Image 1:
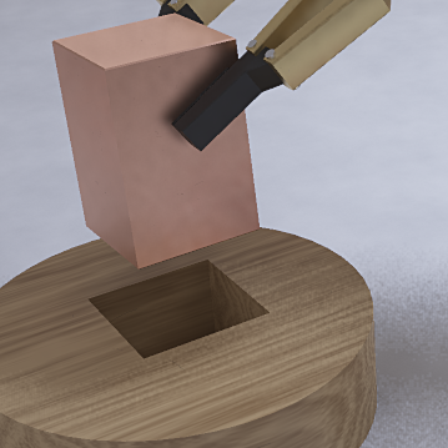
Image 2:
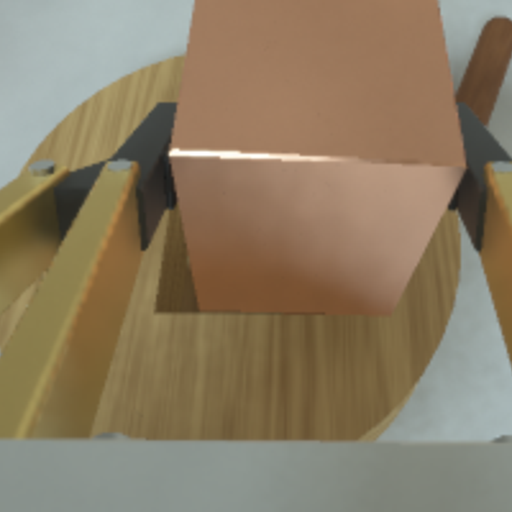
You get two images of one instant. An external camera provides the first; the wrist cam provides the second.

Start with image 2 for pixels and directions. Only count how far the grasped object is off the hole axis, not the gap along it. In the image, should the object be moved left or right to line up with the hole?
Left

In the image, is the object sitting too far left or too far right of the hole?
Right

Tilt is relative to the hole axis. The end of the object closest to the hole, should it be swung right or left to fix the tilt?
It should be swung right.

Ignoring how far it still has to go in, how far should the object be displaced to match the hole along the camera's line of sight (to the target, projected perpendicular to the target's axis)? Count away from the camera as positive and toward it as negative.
+13 mm
